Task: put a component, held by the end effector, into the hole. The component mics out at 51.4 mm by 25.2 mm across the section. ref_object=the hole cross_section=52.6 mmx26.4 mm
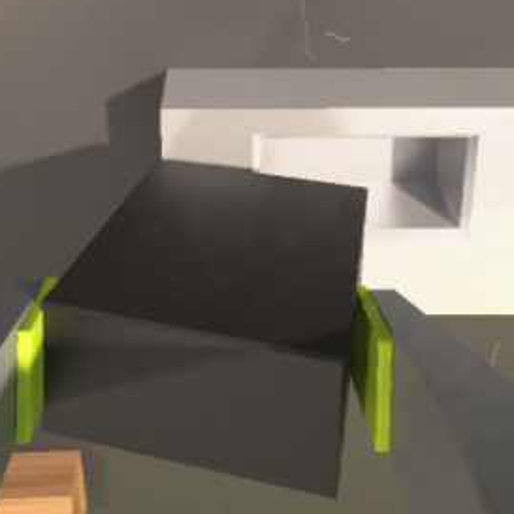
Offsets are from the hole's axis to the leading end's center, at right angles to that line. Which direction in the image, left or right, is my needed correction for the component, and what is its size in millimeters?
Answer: Right, 27 mm

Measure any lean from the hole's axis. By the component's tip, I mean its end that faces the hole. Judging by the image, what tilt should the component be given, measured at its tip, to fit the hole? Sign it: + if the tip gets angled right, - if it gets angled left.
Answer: -12°

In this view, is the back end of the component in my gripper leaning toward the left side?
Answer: Yes

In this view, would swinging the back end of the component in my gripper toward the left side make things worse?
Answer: Yes

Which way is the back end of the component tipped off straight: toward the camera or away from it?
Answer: The back end is tipped toward the camera.

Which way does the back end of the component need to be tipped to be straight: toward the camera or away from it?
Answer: The back end needs to be tipped away from the camera.

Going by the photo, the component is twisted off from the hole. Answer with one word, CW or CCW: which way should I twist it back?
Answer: CCW

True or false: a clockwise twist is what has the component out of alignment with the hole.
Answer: True

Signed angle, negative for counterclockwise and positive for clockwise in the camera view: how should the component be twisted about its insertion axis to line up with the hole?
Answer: -2°
